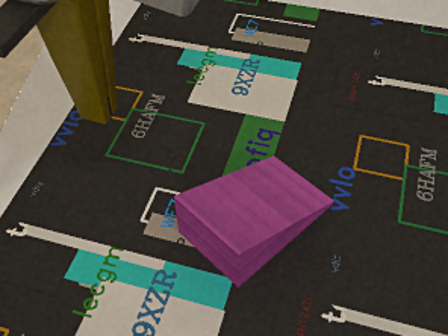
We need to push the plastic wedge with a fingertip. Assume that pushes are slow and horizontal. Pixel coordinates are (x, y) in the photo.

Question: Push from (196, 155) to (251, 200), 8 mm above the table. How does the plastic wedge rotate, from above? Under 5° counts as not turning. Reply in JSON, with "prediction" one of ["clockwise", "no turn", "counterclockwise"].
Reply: {"prediction": "clockwise"}
